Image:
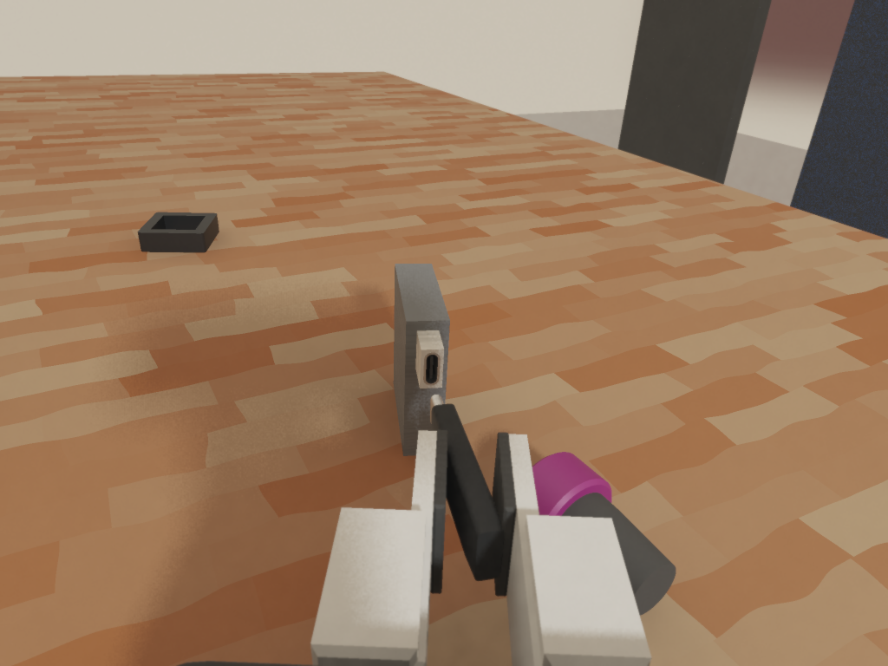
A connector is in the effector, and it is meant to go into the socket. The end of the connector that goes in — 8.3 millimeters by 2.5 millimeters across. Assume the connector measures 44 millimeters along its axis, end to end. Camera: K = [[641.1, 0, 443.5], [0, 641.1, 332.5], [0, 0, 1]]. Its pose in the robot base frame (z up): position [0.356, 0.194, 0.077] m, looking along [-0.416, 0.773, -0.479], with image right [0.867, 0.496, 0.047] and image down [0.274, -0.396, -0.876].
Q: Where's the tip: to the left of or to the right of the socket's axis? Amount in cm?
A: Left, 0.13 cm
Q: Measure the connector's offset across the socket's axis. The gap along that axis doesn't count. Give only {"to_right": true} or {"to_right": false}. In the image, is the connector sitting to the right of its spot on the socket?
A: {"to_right": false}
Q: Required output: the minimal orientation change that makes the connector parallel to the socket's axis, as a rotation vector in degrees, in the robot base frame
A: [0, 0, -5]
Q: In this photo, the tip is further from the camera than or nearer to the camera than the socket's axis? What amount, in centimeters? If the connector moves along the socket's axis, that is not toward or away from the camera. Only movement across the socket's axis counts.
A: Nearer, 0.10 cm
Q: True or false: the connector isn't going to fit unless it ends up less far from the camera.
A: False
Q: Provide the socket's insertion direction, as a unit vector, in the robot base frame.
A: [-0.61, 0.79, 0.00]
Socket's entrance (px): [431, 369]
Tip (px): [435, 408]
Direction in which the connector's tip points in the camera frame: [-0.22, -0.47, 0.85]
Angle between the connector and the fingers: 14°
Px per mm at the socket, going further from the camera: 3.3
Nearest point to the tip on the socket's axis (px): [441, 410]
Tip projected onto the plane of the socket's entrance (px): [426, 367]
